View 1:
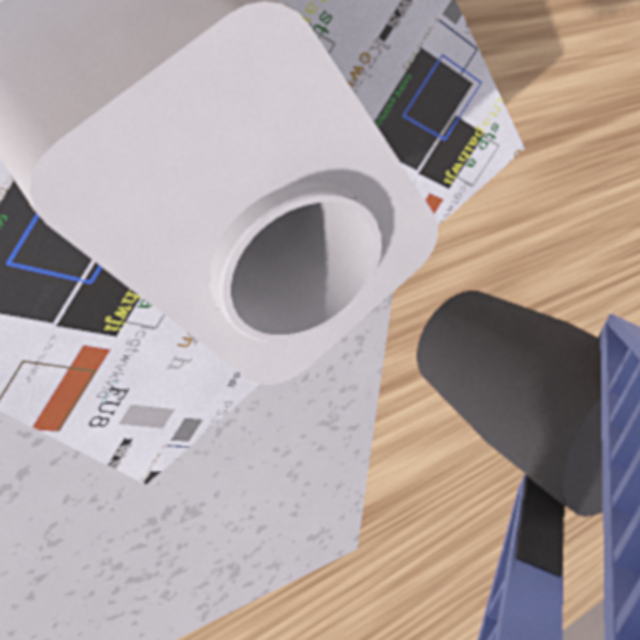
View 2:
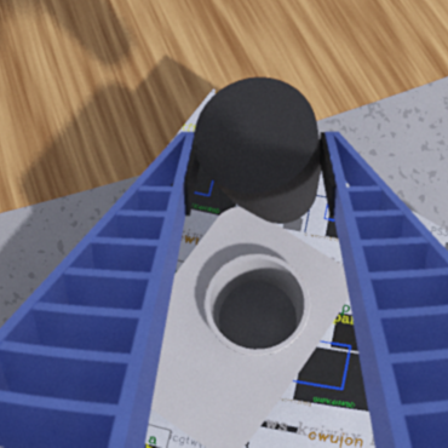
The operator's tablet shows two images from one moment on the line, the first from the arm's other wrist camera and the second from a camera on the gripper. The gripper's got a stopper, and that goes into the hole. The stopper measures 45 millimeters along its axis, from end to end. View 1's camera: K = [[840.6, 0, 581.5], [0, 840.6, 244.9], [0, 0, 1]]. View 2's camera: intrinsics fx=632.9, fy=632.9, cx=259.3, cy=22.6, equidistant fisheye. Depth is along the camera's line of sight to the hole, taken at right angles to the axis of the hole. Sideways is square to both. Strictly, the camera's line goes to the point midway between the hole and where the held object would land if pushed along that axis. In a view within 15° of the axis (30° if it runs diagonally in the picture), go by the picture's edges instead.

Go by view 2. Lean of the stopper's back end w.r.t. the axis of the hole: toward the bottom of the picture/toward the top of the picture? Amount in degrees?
1° down
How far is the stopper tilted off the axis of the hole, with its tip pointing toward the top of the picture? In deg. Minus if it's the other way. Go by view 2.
1
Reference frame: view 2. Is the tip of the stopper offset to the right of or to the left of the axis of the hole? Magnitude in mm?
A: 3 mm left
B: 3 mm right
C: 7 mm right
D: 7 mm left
C
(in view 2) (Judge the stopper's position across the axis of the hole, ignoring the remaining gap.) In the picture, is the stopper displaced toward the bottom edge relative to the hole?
No
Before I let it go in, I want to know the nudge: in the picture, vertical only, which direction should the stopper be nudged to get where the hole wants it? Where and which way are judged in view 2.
Down
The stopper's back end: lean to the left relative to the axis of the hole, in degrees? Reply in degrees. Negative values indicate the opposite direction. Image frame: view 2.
10
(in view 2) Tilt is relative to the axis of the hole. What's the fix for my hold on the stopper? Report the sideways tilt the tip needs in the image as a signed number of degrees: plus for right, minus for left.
-10°
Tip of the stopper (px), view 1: x=458, y=338
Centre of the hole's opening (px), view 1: x=307, y=270
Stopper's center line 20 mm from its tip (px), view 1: x=525, y=380
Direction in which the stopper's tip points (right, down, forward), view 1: [-0.73, -0.34, 0.60]
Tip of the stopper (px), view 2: x=281, y=188
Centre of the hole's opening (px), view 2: x=257, y=303
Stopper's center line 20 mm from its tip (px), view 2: x=270, y=167
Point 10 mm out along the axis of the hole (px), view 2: x=257, y=299
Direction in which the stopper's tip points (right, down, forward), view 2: [0.17, 0.52, 0.83]
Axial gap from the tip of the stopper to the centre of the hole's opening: 12 mm
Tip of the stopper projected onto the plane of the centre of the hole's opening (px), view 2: x=280, y=200
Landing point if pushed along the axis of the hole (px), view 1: x=426, y=307
